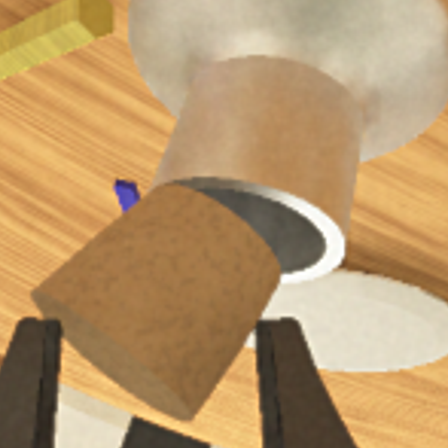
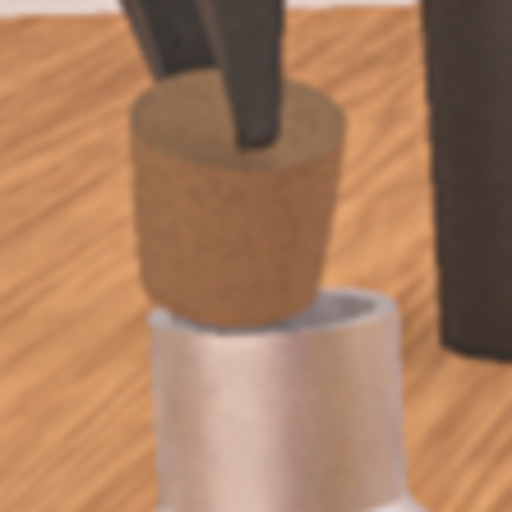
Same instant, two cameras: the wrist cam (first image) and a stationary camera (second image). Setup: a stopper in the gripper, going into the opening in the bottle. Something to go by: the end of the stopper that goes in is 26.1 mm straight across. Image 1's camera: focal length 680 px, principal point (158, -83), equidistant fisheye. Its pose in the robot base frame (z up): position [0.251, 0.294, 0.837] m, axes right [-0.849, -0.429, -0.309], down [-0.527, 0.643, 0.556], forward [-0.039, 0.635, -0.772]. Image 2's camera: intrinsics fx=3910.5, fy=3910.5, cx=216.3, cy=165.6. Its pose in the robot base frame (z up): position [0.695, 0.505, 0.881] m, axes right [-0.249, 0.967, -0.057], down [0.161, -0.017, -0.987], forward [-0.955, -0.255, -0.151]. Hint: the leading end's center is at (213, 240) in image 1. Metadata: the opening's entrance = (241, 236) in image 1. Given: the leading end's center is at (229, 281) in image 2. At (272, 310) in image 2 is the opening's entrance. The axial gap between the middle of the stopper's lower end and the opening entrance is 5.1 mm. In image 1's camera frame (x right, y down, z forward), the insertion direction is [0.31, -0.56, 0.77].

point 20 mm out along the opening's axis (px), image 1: (206, 350)
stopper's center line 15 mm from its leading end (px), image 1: (148, 315)
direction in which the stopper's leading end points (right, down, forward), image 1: [0.62, -0.48, 0.62]
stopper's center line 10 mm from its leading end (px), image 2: (233, 213)
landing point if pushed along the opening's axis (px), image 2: (232, 320)
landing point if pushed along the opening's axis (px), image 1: (222, 211)
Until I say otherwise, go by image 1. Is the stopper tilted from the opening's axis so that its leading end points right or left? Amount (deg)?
20 degrees right
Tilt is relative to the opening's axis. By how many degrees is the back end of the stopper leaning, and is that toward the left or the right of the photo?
20°, toward the left.
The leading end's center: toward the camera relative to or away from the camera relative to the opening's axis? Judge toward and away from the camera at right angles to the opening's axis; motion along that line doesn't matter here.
toward
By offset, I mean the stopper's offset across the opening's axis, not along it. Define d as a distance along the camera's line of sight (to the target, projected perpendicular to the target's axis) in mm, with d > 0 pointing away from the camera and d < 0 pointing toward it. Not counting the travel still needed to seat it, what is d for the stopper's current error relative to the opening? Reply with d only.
-6.0
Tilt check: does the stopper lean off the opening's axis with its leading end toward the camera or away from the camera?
toward
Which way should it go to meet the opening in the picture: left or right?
Right
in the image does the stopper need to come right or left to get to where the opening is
right
